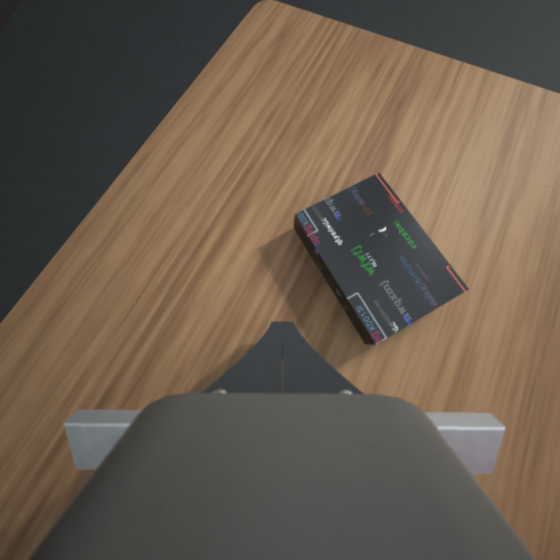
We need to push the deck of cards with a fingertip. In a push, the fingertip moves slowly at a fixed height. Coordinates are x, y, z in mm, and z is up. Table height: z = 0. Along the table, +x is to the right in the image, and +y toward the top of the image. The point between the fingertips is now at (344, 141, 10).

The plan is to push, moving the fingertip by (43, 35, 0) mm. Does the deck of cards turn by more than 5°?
No.
